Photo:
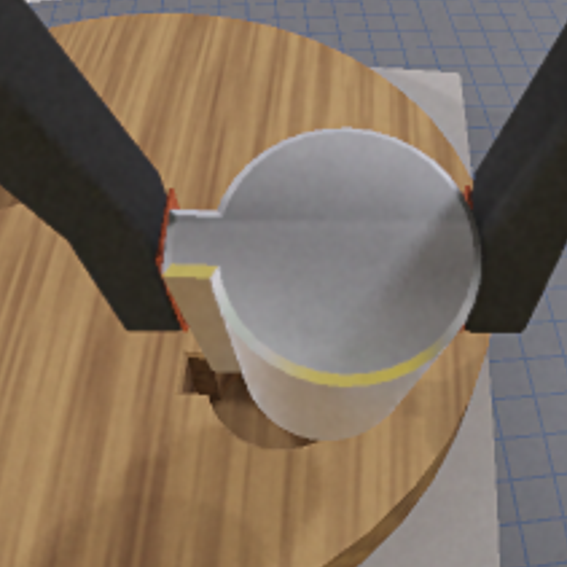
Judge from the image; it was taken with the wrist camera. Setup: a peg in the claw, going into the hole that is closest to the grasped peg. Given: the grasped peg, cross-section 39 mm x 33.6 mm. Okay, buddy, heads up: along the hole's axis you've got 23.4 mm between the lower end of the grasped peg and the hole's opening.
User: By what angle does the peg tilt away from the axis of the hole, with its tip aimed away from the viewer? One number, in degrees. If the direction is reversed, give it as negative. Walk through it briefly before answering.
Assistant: Tip at (326, 356)
50 mm back along its center line: (340, 281)
If it were straight, that would be at (337, 175)
The difference has a component of 91.0 px toward the viewer
At about 5.3 px/mm, that's 91.0 / 5.3 = 17.2 mm
Its rear end leans asin(17.2 / 50) = 20° that way, so its tip points away from the viewer
Answer: +20

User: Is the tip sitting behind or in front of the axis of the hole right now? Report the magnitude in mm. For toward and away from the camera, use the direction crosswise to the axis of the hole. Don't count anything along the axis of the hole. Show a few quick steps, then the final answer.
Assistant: Tip at (326, 356), hole at (282, 378)
Gap along the axis ≈ 23.4 mm
Pushed straight in, it lands at (323, 412)
Its miss has a component of 32.7 px toward the viewer
Scale that way ≈ 3.89 px/mm
Offset = 32.7 / 3.89 = 8.4 mm
Answer: 8.4 mm in front

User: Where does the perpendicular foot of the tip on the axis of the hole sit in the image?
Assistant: (280, 320)
